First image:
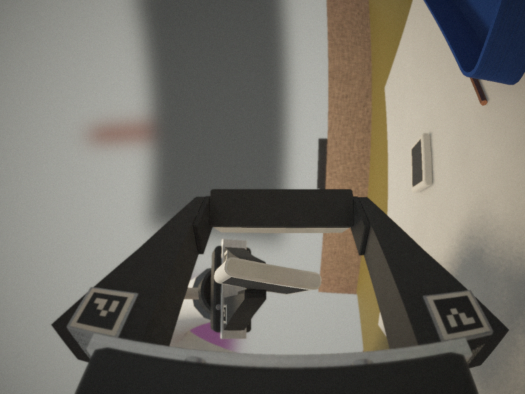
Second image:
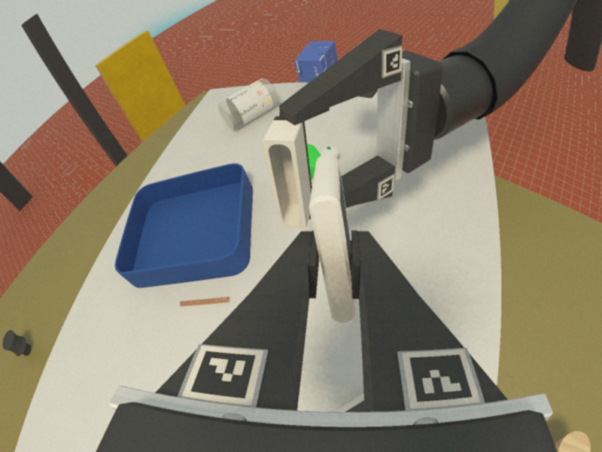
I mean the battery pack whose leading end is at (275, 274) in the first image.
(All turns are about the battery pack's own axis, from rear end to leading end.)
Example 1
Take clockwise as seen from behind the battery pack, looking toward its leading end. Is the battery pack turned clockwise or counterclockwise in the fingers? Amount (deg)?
9° counterclockwise
